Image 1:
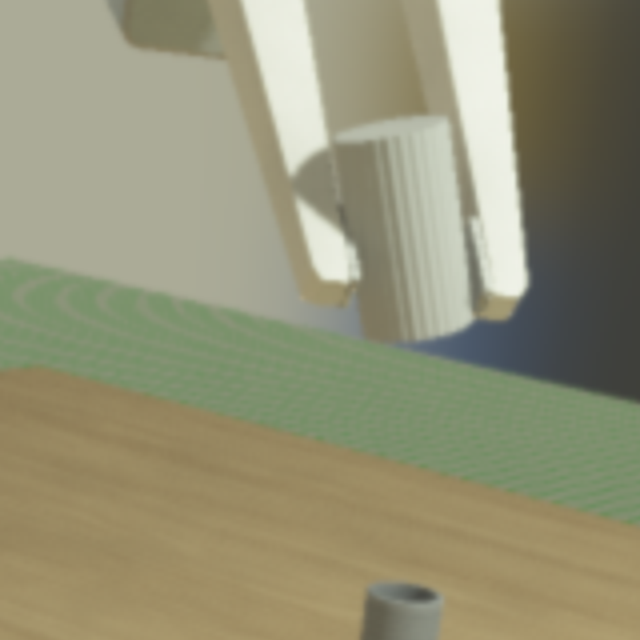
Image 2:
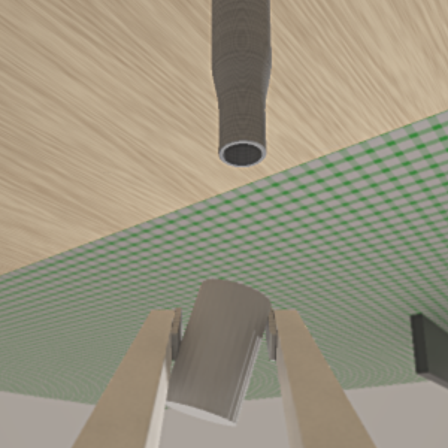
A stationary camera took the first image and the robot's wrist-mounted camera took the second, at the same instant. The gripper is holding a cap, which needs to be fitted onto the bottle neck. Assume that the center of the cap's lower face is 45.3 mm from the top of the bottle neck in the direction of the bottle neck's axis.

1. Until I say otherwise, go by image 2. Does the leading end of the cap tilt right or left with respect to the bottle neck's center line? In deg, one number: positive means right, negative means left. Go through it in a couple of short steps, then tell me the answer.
Leading end at (236, 295)
30 mm back along its center line: (201, 406)
If it were straight, that would be at (237, 411)
The difference has a component of 35.9 px left
At about 4.09 px/mm, that's 35.9 / 4.09 = 8.8 mm
Its back end leans asin(8.8 / 30) = 17° that way, so its leading end points right
Answer: 17

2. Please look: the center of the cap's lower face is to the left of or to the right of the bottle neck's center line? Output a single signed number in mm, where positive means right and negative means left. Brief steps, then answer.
Leading end at (236, 295), bottle neck at (242, 154)
Gap along the axis ≈ 45.3 mm
Pushed straight on, it lands at (235, 144)
Its miss has a component of 7.2 px left
Scale that way ≈ 3.47 px/mm
Offset = 7.2 / 3.47 = 2.1 mm
Answer: -2.1

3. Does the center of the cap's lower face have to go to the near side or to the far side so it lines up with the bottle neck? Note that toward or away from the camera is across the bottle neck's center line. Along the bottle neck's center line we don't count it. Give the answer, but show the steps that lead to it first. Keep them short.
Image 2: leading end at (236, 295), bottle neck at (242, 154)
Image 1: leading end at (418, 326), bottle neck at (405, 592)
Let g be the gap along the axis, d the offset away from image 2's camera, and s the offset to the right in image 2
s ≈ -2.1 mm
In image 2 it looks 35.1 mm out along the axis: 0.84 g + 0.55 d = 35.1
In image 1 it looks 44.7 mm out along the axis: 0.96 g - 0.24 d + 0.11 s = 44.7
Solving: g = 45.4 mm, d = -5.5 mm
Answer: Far side
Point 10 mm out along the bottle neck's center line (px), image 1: (412, 537)
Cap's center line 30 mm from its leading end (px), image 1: (391, 141)
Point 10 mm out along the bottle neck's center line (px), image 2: (242, 185)
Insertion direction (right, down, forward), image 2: [0.00, -0.95, 0.30]
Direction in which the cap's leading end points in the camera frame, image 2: [0.29, -0.91, 0.29]
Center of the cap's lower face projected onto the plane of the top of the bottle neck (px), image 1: (384, 583)

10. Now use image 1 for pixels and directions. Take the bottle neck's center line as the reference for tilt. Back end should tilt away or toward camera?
away

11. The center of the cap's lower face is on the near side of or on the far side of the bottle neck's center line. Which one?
Far side
